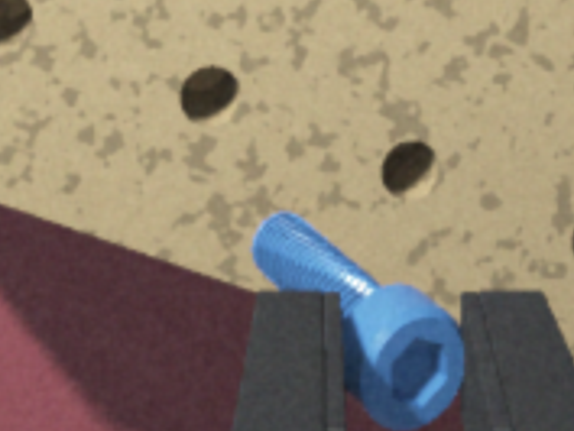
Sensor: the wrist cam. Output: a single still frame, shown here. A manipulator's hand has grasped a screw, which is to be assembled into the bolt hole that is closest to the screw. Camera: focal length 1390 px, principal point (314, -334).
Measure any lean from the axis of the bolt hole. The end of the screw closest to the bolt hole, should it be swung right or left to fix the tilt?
It should be swung right.
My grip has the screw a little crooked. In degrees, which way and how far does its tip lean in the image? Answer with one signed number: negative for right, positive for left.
15°
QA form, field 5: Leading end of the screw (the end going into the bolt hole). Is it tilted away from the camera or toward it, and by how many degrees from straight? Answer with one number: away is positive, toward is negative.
-6°
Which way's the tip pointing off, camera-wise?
Toward the camera.
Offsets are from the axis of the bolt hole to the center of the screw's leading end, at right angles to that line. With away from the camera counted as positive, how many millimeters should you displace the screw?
-2.4 mm
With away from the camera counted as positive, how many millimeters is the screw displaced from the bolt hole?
2.4 mm
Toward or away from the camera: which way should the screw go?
Toward the camera
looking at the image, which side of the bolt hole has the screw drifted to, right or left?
right
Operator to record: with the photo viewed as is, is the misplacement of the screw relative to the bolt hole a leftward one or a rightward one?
Rightward
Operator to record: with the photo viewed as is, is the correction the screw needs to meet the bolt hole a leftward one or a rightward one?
Leftward
